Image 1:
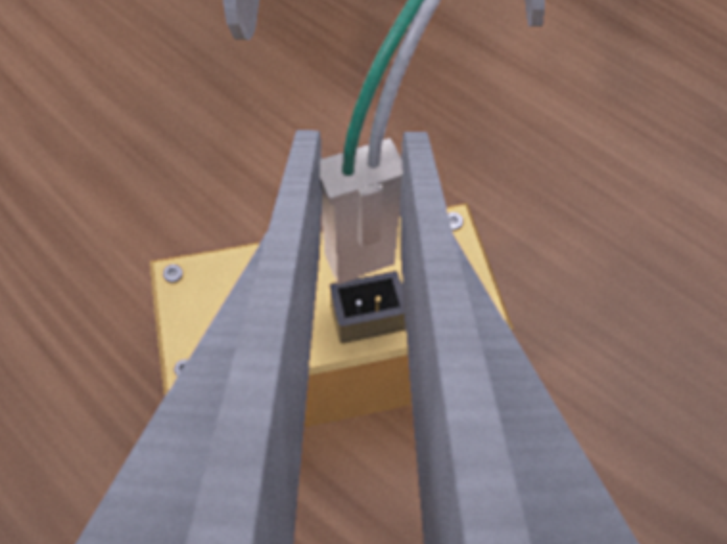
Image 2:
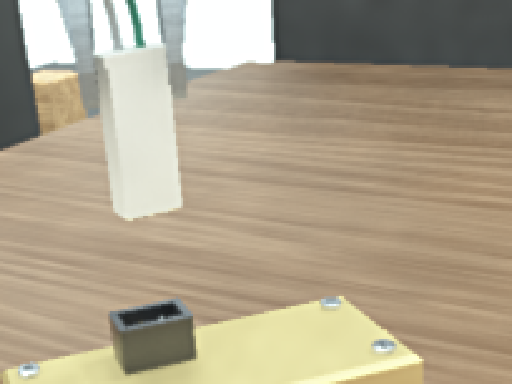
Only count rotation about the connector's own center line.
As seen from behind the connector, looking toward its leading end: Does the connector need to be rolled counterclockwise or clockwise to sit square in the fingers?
clockwise
